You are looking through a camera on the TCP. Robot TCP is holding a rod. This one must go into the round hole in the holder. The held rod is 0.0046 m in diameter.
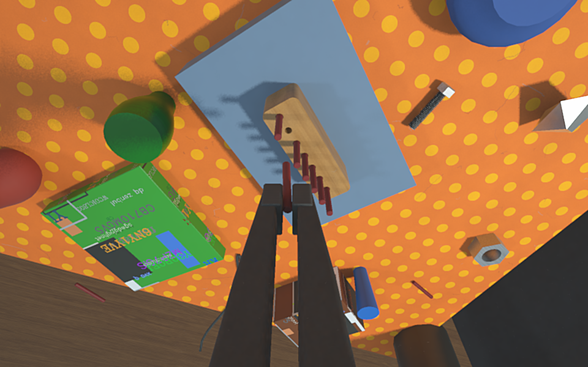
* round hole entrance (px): (288, 130)
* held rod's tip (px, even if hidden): (286, 164)
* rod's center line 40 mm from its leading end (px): (287, 206)
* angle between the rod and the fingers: 2°
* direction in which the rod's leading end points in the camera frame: [-0.04, -0.57, 0.82]
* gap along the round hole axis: 41.8 mm
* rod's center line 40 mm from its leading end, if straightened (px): (284, 207)
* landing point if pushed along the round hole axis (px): (287, 131)
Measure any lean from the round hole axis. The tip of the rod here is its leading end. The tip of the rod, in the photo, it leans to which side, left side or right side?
left
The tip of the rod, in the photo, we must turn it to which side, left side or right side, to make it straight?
right
